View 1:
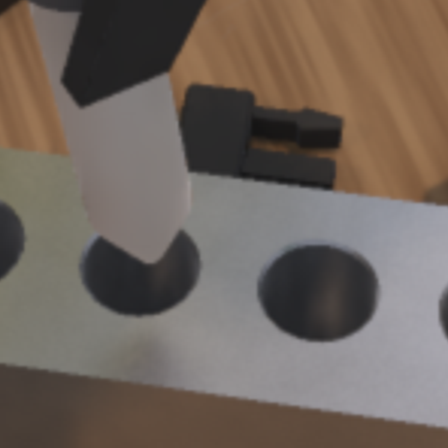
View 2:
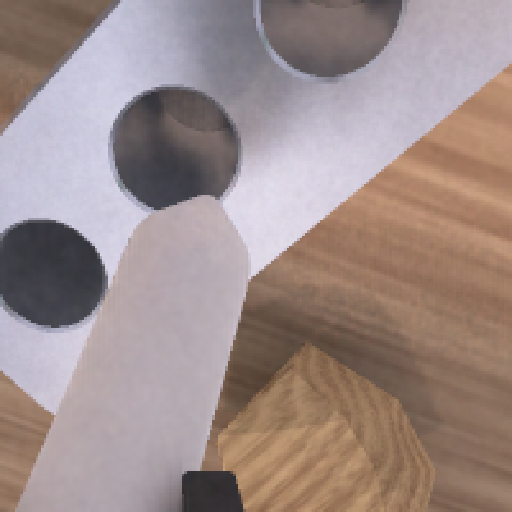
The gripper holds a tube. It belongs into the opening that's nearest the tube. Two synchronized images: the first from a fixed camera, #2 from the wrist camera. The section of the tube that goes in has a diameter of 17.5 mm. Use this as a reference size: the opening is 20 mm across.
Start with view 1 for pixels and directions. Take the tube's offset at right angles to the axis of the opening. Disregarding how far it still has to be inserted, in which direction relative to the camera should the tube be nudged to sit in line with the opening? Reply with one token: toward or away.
away

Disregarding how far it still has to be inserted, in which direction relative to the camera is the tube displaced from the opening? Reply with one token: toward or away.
toward

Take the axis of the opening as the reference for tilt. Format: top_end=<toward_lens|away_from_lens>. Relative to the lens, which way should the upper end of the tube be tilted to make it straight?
top_end=away_from_lens

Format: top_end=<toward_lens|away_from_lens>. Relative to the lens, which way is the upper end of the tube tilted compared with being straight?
top_end=toward_lens

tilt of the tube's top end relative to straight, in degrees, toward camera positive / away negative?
+2°

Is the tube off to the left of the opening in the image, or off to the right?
It's off to the right.

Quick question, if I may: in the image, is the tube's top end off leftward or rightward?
It is off 6° leftward.

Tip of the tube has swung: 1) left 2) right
2

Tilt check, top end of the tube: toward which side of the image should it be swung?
Right
